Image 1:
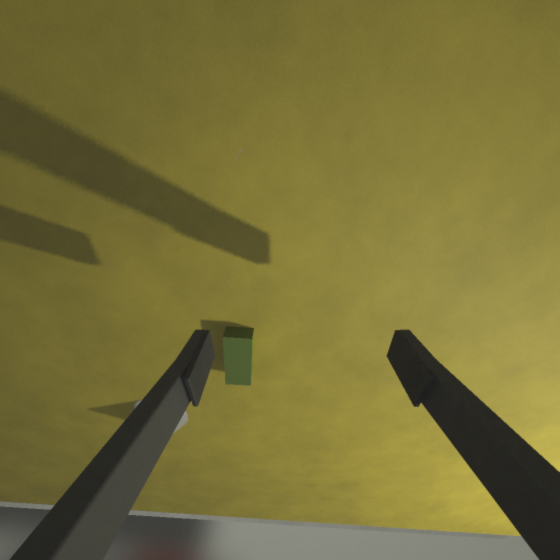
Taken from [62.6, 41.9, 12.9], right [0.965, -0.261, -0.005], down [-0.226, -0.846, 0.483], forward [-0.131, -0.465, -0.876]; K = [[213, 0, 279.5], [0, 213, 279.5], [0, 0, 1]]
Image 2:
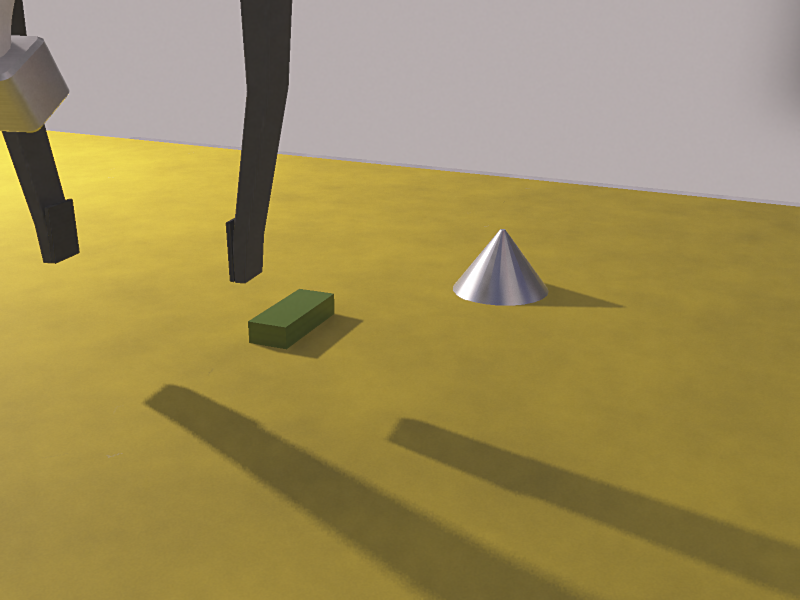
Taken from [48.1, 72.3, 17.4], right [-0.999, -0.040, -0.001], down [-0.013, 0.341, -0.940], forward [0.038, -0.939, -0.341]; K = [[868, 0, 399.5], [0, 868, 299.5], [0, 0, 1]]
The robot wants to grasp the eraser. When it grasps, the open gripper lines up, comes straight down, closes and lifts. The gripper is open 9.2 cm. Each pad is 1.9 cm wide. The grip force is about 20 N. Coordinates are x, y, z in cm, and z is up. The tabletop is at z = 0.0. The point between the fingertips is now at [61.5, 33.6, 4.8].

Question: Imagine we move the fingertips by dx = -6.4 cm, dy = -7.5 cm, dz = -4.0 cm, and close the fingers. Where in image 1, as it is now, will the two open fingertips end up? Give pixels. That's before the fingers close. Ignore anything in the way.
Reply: [193, 382] and [297, 382]

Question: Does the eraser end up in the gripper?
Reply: Yes.

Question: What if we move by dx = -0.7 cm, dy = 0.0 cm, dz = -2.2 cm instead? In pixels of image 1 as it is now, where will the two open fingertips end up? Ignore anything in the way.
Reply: [212, 319] and [362, 318]

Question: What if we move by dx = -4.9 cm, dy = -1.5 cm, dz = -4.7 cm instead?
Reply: [179, 323] and [298, 323]

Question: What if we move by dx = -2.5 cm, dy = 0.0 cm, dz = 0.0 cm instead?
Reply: [170, 351] and [342, 351]

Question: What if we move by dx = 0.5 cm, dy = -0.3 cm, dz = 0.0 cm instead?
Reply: [222, 345] and [399, 344]

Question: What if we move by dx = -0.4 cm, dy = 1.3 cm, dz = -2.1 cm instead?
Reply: [207, 301] and [365, 300]

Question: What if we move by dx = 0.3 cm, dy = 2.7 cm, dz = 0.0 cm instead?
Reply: [195, 300] and [395, 300]

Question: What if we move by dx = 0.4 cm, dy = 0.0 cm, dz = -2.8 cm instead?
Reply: [230, 309] and [376, 309]
